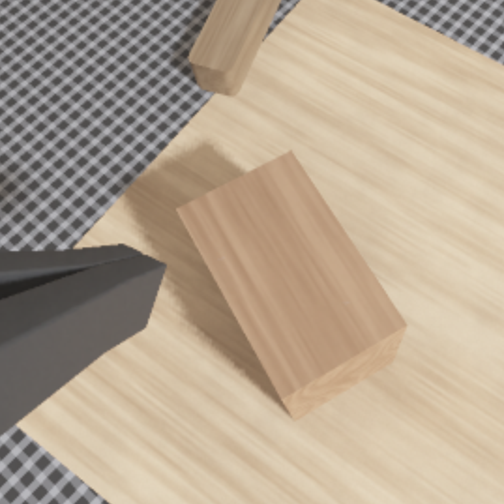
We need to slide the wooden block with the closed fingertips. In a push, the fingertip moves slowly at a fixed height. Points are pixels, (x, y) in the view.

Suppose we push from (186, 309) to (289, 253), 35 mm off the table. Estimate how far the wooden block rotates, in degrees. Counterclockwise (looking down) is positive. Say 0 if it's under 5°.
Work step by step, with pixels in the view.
In the view, it goes mostly right.
The center of mass is at (293, 292).
The push's line passes above the center of mass.
Pushing right, above the center of mass, turns it clockwise.
Answer: -37
